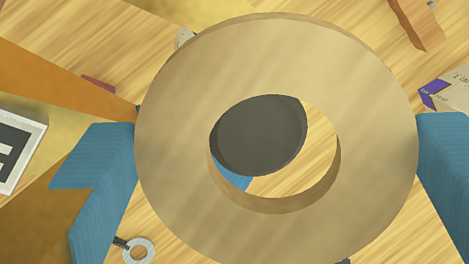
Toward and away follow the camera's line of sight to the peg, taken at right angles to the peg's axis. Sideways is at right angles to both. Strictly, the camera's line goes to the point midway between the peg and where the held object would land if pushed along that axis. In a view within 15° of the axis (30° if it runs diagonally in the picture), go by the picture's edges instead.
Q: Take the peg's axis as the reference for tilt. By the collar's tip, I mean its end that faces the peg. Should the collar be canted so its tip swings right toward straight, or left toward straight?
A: Left
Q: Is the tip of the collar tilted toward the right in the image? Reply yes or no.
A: yes
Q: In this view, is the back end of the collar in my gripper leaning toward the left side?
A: Yes
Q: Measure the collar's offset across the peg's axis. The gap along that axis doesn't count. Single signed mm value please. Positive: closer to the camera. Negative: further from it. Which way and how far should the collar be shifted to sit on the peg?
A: -6.9
